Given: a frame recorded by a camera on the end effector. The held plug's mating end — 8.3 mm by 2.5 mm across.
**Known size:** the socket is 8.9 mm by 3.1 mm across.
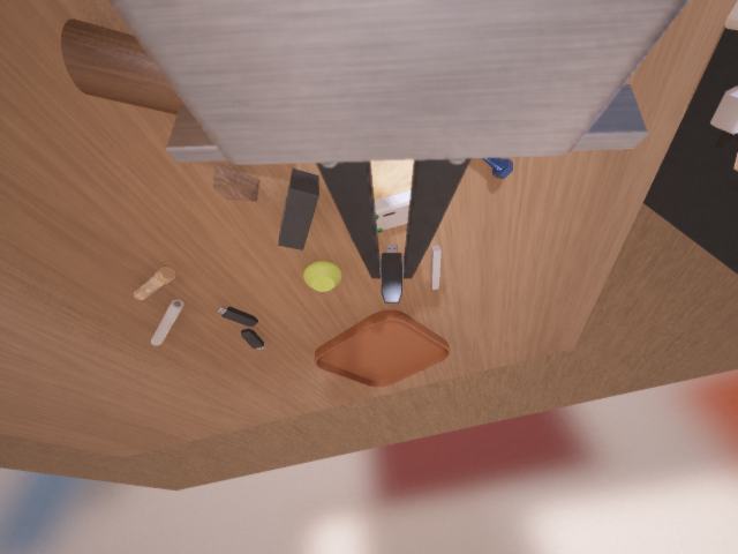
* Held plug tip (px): (391, 244)
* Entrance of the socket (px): (389, 214)
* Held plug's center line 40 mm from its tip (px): (391, 301)
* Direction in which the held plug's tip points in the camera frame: [0.03, -0.94, 0.33]
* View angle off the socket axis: 68 deg
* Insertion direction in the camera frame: [-0.23, -0.95, 0.20]
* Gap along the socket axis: 23 mm
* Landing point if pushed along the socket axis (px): (384, 214)
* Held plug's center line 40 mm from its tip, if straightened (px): (406, 301)
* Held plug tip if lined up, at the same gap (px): (397, 244)

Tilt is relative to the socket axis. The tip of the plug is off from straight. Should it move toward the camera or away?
toward

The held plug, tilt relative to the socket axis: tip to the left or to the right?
Right

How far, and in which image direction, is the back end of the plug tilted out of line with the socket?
13° to the left

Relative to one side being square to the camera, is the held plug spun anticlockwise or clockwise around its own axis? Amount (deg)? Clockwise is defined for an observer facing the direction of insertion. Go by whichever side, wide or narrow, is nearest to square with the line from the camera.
Hard to tell from this view: somewhere between 15 deg clockwise and 30 deg anticlockwise. A closer look or another angle would help.

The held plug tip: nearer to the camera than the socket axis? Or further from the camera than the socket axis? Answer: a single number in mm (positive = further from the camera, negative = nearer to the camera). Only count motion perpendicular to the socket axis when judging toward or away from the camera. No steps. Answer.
-2

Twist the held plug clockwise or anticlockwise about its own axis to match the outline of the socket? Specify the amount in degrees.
Hard to tell from this view: probably between 21 deg clockwise and 24 deg anticlockwise. A closer look or another angle would help.
